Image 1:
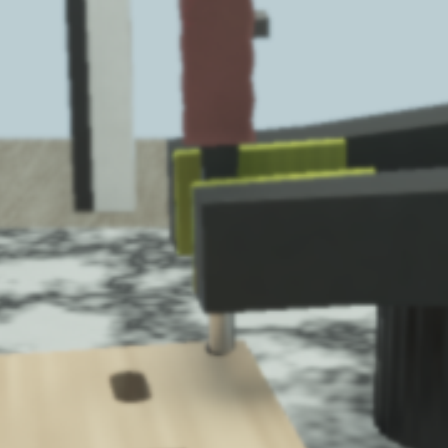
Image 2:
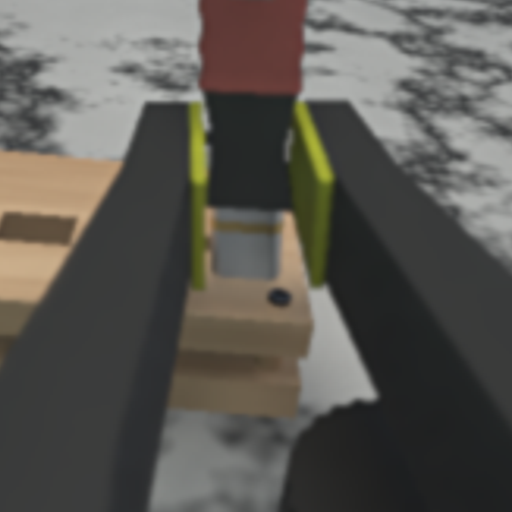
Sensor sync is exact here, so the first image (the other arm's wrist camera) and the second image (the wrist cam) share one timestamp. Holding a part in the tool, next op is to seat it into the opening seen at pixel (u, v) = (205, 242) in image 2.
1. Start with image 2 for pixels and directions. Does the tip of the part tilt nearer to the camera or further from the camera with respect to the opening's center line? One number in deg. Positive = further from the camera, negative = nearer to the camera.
-1
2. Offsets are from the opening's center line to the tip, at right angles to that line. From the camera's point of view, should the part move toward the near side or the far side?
Toward the far side.
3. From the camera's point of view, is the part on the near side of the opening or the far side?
The near side.
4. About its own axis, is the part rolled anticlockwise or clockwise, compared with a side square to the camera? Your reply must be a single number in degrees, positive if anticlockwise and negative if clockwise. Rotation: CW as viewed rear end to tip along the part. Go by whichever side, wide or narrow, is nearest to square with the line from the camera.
-3
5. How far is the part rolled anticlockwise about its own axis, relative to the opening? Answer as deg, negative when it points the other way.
-7
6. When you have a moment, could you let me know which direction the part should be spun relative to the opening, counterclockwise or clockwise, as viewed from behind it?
Counterclockwise
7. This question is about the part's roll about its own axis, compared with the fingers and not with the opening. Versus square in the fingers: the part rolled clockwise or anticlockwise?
Clockwise
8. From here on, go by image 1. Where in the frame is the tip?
[221, 337]
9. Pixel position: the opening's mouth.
[129, 385]
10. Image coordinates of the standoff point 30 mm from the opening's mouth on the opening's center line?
[123, 196]
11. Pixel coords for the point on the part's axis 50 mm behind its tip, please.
[215, 25]
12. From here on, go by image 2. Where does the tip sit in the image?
[245, 272]
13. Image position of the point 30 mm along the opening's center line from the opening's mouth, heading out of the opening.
[222, 95]
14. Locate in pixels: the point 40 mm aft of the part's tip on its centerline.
[252, 43]
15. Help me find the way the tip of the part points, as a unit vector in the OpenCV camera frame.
[0.00, 0.90, 0.43]
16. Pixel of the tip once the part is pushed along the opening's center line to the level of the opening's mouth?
[241, 294]
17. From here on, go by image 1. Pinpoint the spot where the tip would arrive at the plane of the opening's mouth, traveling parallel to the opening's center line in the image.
[221, 365]
